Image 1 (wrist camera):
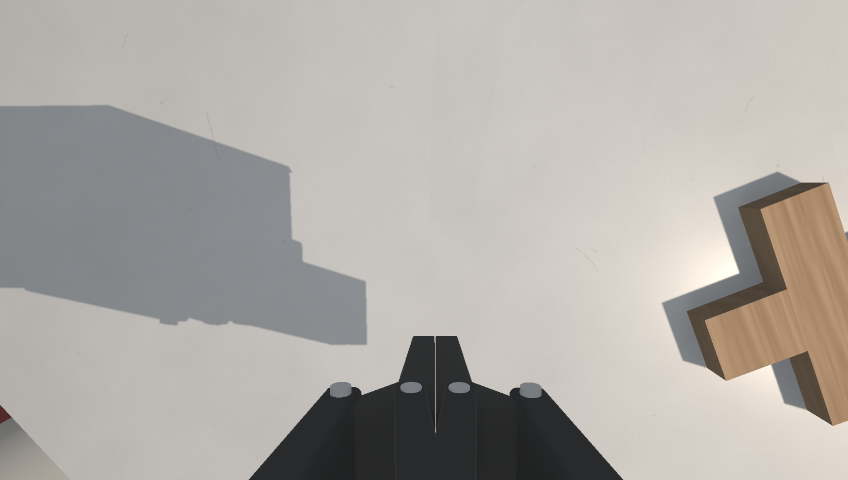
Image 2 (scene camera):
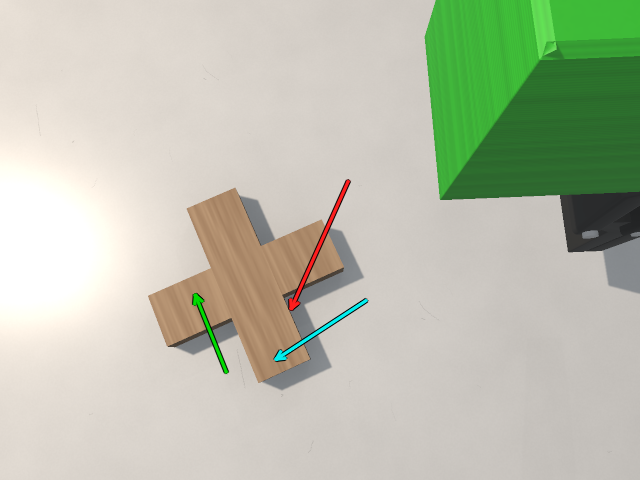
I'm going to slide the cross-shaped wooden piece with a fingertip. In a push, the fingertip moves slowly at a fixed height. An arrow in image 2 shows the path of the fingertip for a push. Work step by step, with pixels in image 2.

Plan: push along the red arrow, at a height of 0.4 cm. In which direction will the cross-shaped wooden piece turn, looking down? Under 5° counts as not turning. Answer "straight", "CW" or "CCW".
Center of mass: [248, 283]
Path: [348, 181] to [291, 308]
Looking along the push, its line passes 2.2 cm left of the center of mass.
Pushing on the left turns it clockwise.
Answer: CW
